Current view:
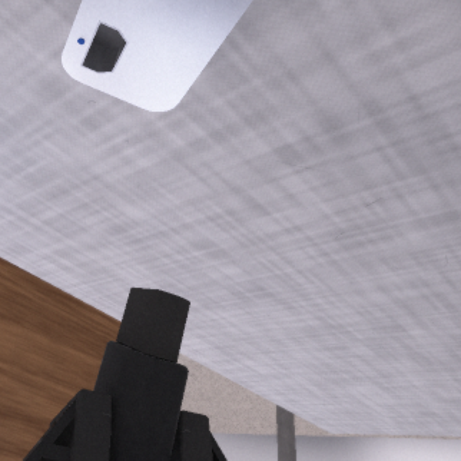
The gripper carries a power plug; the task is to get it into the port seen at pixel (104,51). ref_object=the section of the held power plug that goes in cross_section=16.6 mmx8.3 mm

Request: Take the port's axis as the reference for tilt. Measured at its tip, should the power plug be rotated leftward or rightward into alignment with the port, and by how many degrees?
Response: Leftward, 4°

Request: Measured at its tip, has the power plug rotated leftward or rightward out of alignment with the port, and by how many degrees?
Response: Rightward, 4°

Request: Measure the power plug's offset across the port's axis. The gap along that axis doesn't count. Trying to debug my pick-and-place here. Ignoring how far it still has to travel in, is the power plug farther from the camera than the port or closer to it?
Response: Farther

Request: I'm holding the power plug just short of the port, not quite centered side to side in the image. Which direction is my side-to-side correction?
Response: Leftward.

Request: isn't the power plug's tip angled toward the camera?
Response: yes

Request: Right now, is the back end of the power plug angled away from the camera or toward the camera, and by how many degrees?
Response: Away from the camera, 18 degrees
